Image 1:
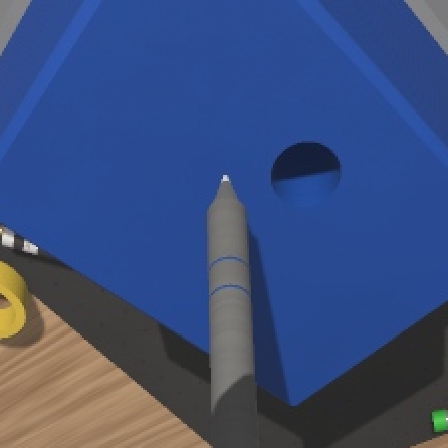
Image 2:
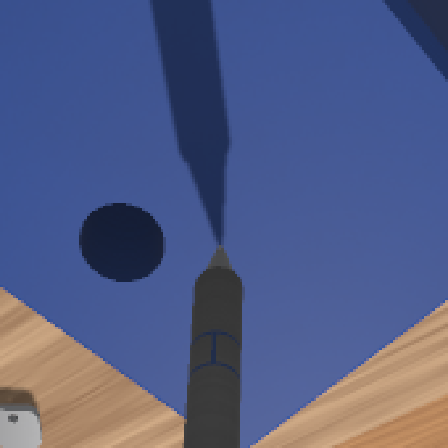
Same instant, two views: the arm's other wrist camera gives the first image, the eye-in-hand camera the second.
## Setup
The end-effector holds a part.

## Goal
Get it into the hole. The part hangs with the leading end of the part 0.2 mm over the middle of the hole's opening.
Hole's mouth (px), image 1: (305, 175)
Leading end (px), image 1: (225, 176)
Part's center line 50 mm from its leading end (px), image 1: (232, 363)
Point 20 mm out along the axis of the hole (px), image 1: (310, 241)
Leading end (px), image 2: (220, 247)
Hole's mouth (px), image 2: (122, 244)
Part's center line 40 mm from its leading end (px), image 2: (213, 406)
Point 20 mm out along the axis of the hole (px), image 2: (115, 322)
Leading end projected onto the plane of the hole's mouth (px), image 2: (220, 246)
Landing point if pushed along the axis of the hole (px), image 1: (225, 175)
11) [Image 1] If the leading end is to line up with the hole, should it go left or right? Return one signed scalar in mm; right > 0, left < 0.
17
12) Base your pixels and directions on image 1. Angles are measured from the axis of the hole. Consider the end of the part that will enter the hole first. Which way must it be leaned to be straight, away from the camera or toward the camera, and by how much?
Away from the camera, 2°
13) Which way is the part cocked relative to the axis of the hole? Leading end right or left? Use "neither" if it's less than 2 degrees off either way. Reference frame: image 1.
neither
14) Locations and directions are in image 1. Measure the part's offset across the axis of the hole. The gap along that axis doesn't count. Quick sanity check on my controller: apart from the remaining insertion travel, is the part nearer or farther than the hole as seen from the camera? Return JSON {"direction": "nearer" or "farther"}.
{"direction": "nearer"}
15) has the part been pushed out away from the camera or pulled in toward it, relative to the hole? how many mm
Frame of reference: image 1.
pulled in toward the camera, 1 mm
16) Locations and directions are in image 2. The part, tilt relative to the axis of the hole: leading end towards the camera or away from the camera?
Away
